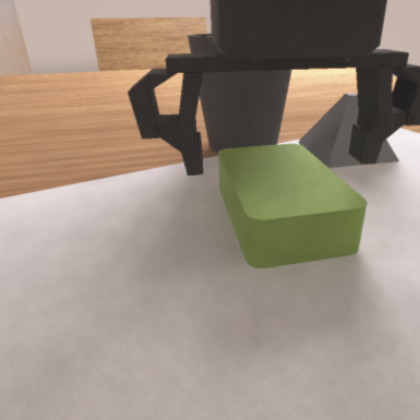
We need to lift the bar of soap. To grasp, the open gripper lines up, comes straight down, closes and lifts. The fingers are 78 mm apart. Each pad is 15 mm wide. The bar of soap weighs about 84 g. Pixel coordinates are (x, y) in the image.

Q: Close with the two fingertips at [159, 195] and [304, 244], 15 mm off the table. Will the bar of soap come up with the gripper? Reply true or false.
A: false
